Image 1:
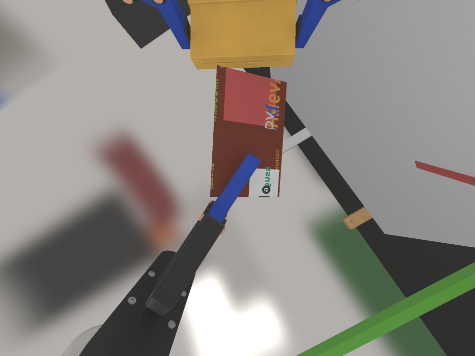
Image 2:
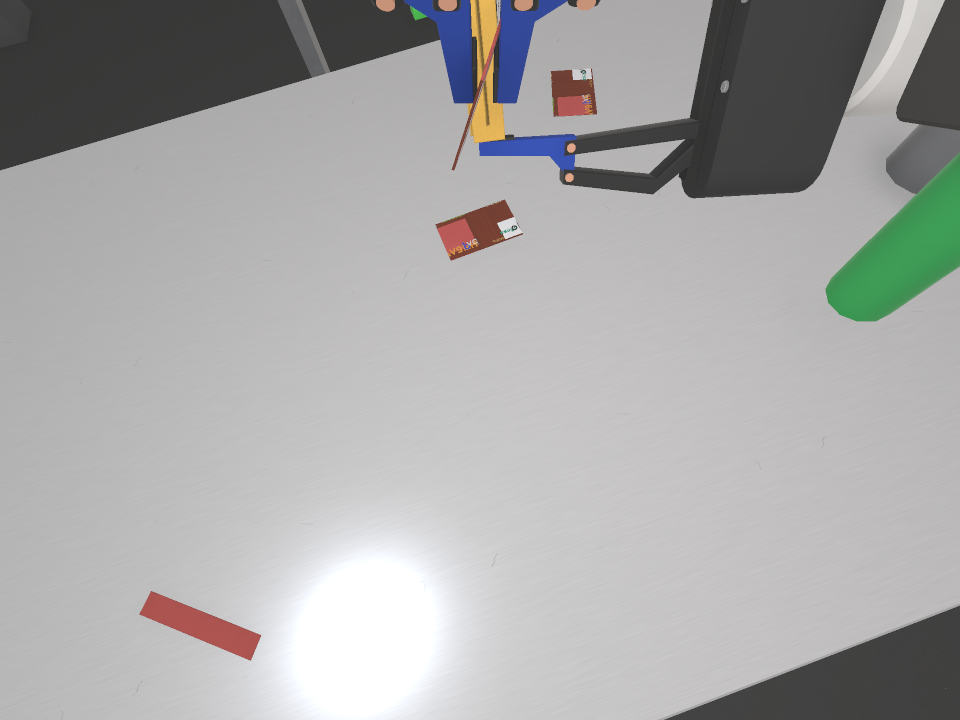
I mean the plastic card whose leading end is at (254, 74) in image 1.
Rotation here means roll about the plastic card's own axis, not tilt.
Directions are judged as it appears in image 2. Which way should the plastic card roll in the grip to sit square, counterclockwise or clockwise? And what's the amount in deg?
21 deg counterclockwise

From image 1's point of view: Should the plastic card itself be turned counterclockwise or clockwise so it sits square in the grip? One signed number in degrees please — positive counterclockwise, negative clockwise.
+21

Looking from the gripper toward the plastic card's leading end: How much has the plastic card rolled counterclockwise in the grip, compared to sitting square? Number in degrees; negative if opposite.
-21
